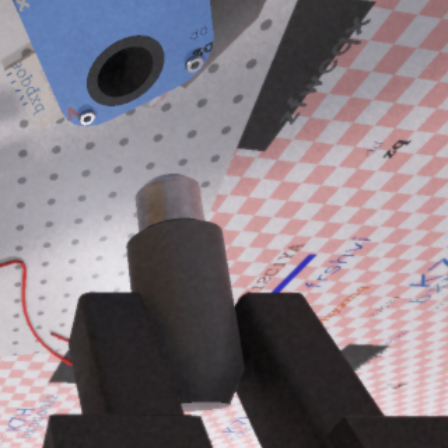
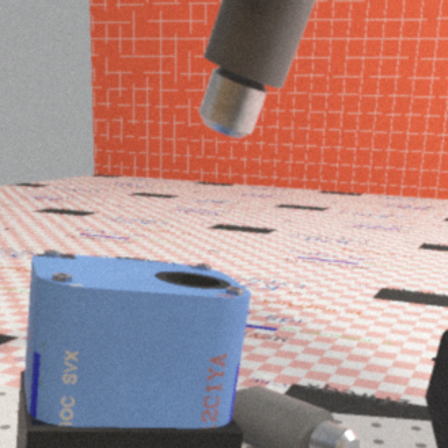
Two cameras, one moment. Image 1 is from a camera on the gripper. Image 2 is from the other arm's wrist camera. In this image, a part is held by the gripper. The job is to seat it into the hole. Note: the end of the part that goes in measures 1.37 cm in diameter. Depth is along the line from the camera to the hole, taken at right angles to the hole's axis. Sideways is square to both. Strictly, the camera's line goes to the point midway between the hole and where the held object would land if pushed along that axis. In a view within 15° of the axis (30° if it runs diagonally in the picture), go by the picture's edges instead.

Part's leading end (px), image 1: (165, 185)
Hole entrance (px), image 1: (125, 72)
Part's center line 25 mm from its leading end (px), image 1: (179, 287)
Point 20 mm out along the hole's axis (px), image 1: (149, 123)
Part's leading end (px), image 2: (222, 130)
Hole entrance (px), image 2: (193, 280)
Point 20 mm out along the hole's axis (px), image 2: (203, 202)
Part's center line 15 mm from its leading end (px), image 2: (244, 67)
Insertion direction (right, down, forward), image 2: [-0.14, 0.94, 0.30]
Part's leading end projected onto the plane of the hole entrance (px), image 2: (202, 282)
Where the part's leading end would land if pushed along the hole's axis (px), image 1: (117, 82)
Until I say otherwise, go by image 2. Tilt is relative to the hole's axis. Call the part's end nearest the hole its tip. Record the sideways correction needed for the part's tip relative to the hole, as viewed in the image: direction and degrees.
Right, 12°
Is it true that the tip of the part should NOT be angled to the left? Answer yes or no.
yes
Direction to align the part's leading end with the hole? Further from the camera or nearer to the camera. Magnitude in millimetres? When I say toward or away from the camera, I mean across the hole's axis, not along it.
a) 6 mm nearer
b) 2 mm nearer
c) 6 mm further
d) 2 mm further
d
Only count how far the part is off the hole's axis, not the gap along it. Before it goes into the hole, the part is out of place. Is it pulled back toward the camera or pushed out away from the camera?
Pulled back
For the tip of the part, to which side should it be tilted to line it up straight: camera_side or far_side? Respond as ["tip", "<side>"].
["tip", "camera_side"]
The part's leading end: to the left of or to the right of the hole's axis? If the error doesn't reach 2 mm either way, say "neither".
Right
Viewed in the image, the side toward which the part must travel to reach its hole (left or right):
Left
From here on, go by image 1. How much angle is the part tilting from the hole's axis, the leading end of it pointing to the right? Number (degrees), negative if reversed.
+14
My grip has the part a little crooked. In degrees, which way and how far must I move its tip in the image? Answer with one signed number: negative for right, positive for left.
14°
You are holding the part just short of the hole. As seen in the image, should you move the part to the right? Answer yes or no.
Yes
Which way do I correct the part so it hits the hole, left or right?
right
